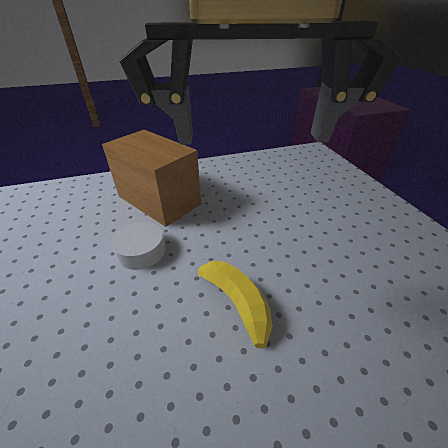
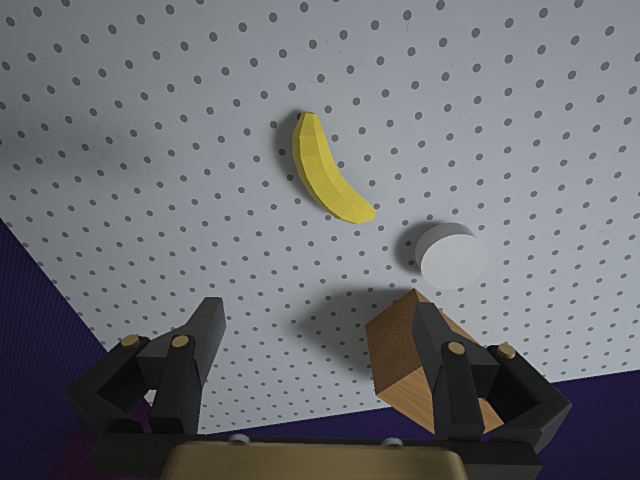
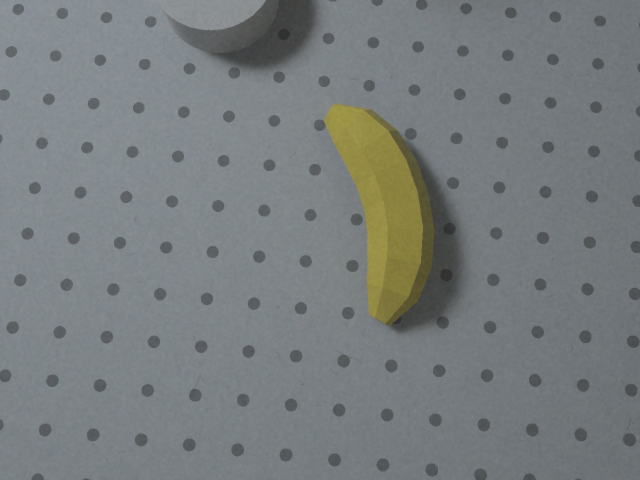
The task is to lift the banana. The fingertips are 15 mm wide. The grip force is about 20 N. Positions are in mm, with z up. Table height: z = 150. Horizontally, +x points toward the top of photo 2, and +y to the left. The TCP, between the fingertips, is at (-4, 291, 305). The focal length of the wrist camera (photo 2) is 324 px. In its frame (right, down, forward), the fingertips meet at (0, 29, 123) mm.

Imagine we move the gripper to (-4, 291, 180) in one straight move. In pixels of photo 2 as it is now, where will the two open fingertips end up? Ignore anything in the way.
(271, 195) and (371, 198)

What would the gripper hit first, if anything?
Nothing

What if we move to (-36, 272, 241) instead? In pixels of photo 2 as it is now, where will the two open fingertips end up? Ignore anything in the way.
(292, 282) and (412, 285)

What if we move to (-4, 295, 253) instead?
(245, 245) and (382, 248)
